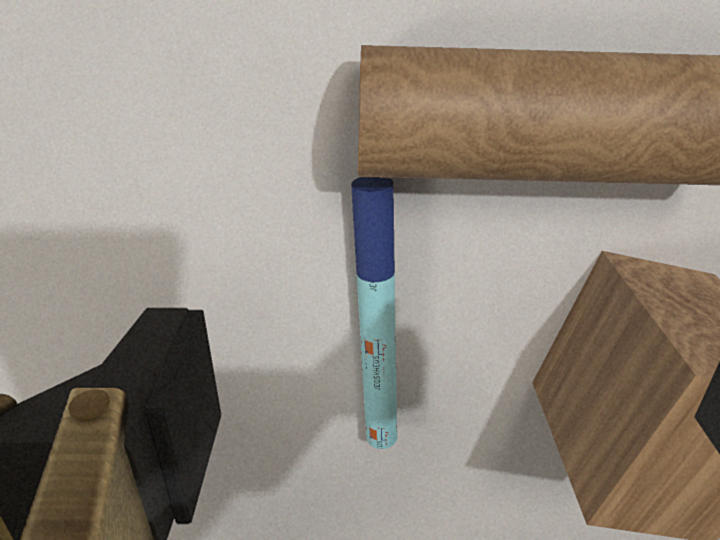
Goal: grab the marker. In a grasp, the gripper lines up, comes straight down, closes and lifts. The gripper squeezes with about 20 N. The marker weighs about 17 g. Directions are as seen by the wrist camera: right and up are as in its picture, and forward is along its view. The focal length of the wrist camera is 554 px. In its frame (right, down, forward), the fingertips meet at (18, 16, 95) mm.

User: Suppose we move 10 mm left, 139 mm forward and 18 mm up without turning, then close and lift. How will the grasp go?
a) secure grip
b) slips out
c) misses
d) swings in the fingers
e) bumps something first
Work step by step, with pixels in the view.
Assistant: Open fingertips: (275, 266) and (479, 267)
Their height above the table: 6 mm
Way in: clear.
The fingers overlap it by 10 mm from their tips.
Width at the pads: 16 mm
Once gripped, the pads press on it head-on.
Weight: about 17 g
Center of mass: (377, 328), 30 mm horizontally from the middle of where it's gripped
The pads can hold that.
Answer: a
